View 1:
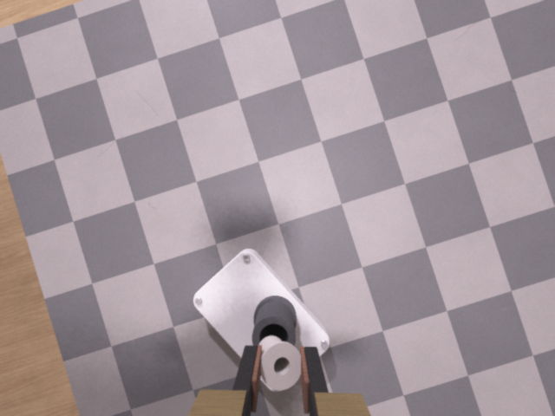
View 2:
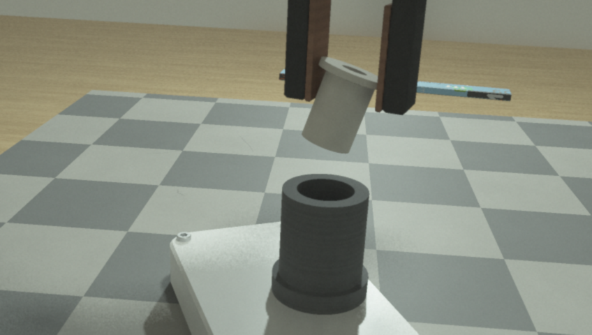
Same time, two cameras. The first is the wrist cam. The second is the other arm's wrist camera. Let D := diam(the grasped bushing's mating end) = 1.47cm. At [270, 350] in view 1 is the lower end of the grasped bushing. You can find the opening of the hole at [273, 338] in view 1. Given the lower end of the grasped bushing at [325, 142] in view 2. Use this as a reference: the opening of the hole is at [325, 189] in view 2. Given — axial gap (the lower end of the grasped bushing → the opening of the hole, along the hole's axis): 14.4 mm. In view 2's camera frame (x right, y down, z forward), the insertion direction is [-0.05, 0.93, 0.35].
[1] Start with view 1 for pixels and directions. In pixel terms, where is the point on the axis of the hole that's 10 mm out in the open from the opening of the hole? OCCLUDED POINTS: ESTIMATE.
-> [273, 346]

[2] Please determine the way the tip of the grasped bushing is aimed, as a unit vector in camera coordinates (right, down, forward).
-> [-0.25, 0.18, 0.95]

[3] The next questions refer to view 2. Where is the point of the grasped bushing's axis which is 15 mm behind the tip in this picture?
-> [344, 94]

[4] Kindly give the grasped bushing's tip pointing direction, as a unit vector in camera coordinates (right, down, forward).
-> [-0.35, 0.89, 0.28]

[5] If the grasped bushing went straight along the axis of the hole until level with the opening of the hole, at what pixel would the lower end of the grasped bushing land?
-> [322, 188]

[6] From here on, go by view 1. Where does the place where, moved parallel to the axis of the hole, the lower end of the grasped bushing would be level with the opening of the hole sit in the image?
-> [271, 338]

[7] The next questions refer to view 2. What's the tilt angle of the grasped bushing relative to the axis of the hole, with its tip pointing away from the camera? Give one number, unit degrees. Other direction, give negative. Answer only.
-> -4

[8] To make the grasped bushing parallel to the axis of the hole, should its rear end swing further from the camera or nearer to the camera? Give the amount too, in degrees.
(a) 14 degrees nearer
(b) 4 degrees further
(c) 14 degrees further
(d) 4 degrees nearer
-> d

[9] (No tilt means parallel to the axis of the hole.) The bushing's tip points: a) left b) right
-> a

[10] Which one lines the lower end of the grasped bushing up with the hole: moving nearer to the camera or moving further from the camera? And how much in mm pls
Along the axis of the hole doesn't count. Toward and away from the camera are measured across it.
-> 0.5 mm nearer

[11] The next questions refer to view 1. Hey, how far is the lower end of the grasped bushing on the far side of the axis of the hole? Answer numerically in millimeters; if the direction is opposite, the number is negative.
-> -0.1
